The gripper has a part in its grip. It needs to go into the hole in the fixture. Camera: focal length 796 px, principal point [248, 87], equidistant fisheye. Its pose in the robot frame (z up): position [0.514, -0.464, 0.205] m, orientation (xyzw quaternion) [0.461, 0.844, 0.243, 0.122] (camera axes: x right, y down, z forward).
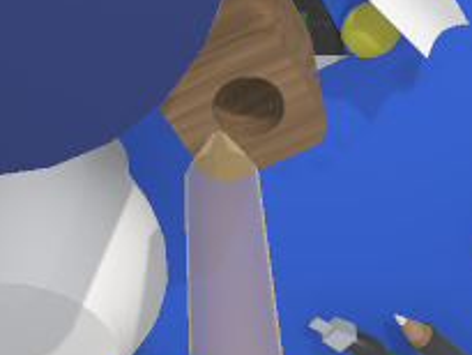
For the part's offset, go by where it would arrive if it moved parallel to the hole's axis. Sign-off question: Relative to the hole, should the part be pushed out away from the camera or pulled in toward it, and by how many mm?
In toward the camera, 4.5 mm

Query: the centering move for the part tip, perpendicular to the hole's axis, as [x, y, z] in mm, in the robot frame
[-7.5, 3.2, 0.0]

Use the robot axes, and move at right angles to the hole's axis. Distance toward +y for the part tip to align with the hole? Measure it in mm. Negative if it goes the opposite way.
3.2

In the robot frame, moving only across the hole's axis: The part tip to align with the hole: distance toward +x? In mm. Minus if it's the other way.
-7.5

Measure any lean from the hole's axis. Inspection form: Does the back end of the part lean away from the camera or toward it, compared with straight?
The back end leans 3° away from the camera.

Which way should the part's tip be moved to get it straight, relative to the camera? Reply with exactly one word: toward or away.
away

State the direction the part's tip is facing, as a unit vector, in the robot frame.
[-0.01, -0.07, -1.00]

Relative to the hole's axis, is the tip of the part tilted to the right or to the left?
Left

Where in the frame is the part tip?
[218, 138]

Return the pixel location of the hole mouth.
[248, 108]

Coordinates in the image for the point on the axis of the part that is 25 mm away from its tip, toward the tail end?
[224, 215]

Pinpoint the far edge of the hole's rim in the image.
[248, 137]

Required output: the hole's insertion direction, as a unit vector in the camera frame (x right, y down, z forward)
[-0.02, -0.52, 0.85]

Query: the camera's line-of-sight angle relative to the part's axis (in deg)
38°

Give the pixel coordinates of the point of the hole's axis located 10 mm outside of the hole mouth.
[249, 133]

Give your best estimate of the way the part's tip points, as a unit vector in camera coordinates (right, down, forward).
[-0.08, -0.56, 0.82]

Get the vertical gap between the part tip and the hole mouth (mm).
5.6 mm

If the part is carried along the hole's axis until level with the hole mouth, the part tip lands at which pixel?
[219, 124]
